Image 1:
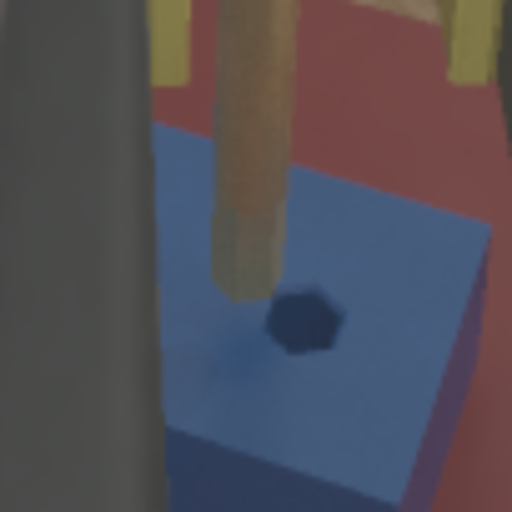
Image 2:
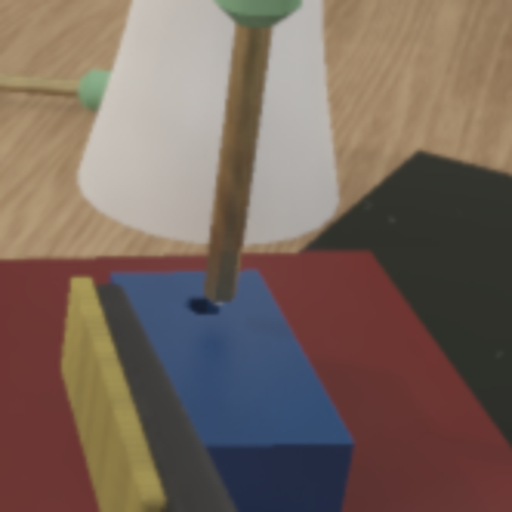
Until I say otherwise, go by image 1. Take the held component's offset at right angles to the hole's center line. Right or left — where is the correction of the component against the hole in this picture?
Right

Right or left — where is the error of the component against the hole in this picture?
Left

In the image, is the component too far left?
Yes
